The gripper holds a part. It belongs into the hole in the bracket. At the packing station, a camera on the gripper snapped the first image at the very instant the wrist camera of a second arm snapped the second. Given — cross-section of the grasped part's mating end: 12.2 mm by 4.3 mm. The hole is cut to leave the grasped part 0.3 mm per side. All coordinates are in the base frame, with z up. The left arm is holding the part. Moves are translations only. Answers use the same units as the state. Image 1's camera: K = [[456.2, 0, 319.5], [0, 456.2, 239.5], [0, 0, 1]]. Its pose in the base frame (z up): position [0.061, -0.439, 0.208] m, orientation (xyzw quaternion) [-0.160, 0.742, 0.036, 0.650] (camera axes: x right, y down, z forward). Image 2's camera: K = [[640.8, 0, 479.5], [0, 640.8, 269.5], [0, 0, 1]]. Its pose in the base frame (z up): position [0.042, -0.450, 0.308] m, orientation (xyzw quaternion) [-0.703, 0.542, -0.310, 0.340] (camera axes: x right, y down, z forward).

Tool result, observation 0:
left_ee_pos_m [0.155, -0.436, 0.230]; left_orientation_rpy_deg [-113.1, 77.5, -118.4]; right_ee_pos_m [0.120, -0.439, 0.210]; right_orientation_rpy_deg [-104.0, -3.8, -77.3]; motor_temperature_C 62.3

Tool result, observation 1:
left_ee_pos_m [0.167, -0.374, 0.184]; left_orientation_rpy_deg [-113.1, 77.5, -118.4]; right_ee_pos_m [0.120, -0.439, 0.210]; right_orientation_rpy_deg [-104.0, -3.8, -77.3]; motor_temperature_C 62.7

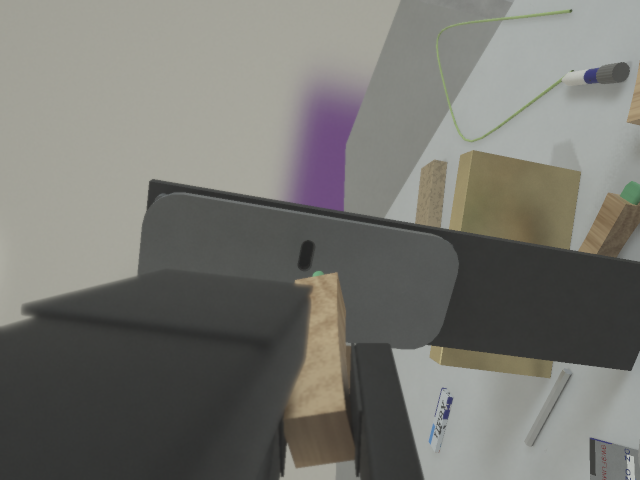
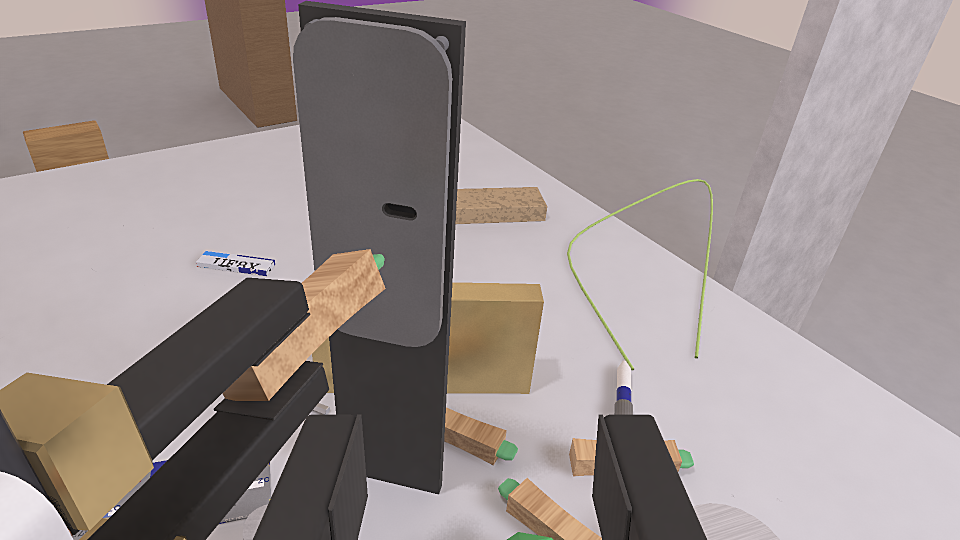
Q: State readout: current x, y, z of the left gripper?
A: [0.167, -0.374, 0.184]
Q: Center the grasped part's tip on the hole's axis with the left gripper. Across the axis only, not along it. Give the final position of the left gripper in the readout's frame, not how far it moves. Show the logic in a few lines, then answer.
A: Now at [0.167, -0.374, 0.184]
Move by [0.000, 0.000, 0.003]
x: 0.167 + 0.000 = 0.167
y: -0.374 + 0.000 = -0.374
z: 0.184 + 0.003 = 0.187
Answer: [0.167, -0.374, 0.187]
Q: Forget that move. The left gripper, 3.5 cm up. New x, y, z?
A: [0.167, -0.374, 0.219]
